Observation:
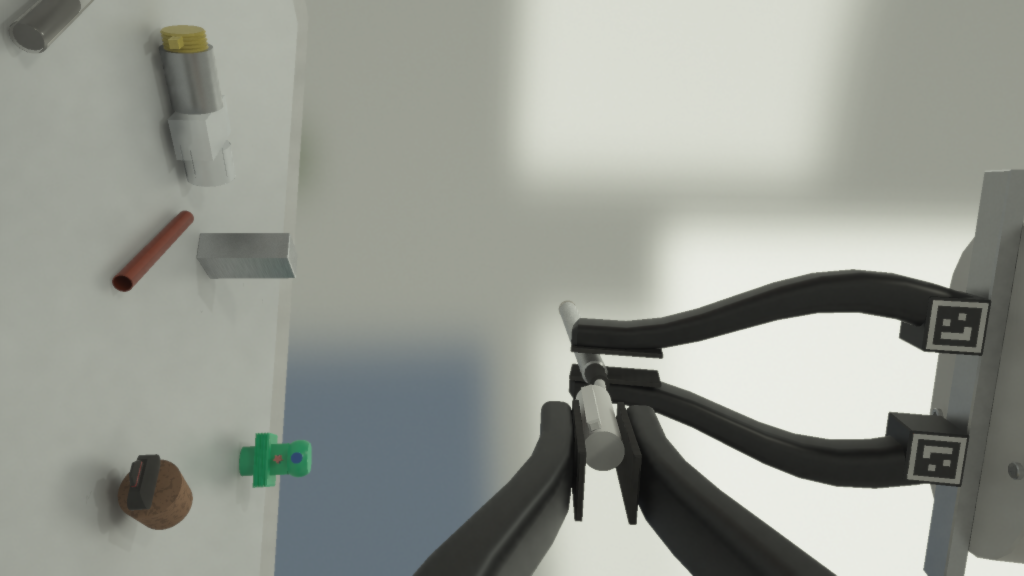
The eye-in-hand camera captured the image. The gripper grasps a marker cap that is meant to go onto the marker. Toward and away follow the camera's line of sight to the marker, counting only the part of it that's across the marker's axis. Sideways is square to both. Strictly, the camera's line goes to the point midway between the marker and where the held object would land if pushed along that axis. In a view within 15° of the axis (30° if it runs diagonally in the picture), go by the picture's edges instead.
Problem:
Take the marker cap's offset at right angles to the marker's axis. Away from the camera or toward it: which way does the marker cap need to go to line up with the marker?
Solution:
away
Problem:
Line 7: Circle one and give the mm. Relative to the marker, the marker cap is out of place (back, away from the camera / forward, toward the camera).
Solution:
Forward, toward the camera, 3.9 mm
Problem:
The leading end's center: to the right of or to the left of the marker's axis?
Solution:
left
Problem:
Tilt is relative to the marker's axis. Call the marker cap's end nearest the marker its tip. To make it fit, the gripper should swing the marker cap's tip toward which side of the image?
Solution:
Left
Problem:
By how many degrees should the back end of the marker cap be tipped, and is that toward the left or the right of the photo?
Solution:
3°, toward the right.
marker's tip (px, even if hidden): [603, 392]
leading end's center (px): [593, 401]
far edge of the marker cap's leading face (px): [599, 416]
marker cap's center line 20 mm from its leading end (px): [599, 431]
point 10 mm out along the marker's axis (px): [608, 404]
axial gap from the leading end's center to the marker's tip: 14.0 mm
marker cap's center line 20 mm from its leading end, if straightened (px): [603, 430]
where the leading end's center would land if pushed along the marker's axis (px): [586, 384]
